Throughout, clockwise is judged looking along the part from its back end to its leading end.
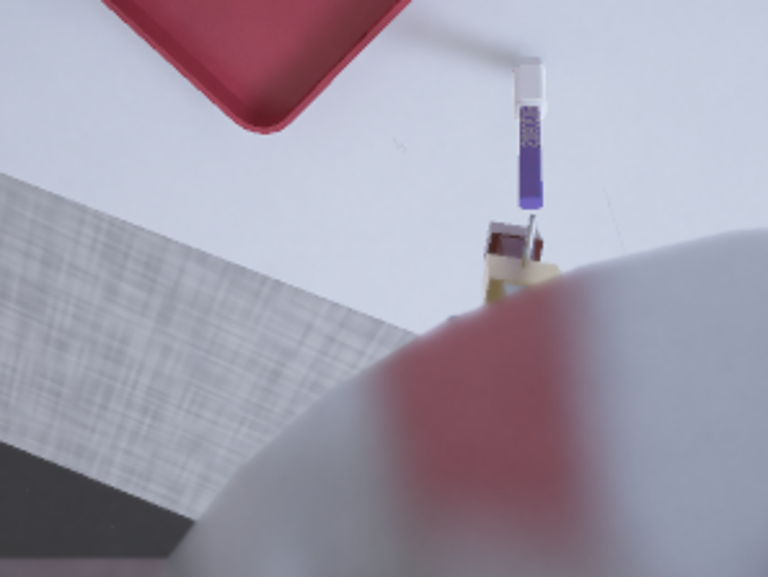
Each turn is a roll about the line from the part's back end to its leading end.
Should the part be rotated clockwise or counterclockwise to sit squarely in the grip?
Counterclockwise
